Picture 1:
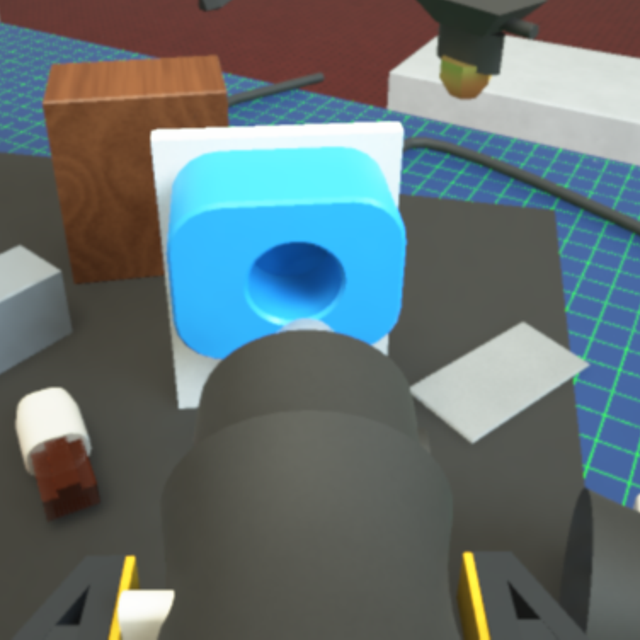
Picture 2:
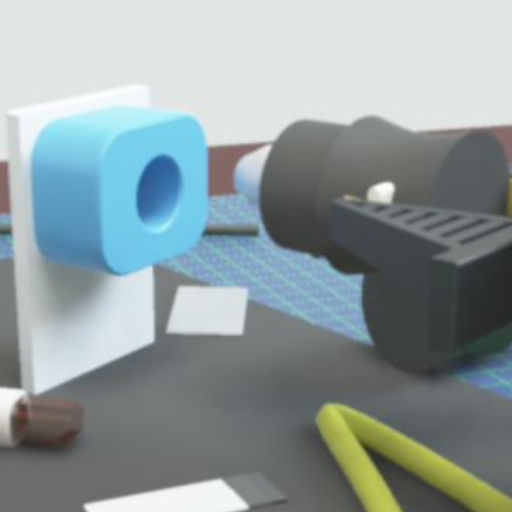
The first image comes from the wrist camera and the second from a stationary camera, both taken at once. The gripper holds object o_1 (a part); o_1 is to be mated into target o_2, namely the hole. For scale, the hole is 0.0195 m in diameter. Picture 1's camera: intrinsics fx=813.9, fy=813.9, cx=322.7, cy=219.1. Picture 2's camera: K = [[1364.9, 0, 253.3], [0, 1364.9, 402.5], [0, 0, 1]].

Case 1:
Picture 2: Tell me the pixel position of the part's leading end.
(246, 175)

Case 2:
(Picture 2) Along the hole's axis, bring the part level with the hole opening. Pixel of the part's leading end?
(157, 162)

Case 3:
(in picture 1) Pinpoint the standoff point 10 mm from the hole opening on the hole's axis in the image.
(299, 314)

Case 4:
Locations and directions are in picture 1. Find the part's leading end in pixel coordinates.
(305, 342)

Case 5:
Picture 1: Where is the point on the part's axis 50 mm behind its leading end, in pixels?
(308, 617)

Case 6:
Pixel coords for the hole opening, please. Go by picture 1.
(295, 284)

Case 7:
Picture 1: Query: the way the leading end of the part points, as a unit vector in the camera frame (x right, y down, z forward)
[-0.02, -0.52, 0.86]

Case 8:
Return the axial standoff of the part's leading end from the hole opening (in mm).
28.5 mm

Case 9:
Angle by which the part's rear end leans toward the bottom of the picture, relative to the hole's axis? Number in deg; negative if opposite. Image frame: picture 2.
1

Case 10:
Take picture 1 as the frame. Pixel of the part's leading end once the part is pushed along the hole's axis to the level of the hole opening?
(291, 249)

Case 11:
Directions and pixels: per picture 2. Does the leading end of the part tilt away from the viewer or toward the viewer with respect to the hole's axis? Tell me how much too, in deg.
Away, 5 deg

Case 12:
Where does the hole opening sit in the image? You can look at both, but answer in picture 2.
(160, 193)

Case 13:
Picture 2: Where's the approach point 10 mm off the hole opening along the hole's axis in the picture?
(190, 198)

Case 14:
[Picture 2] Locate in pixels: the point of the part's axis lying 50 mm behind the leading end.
(412, 205)

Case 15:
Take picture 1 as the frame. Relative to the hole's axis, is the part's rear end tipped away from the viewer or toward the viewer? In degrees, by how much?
Toward, 1 deg

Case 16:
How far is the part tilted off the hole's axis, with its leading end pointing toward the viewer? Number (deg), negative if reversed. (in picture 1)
-1
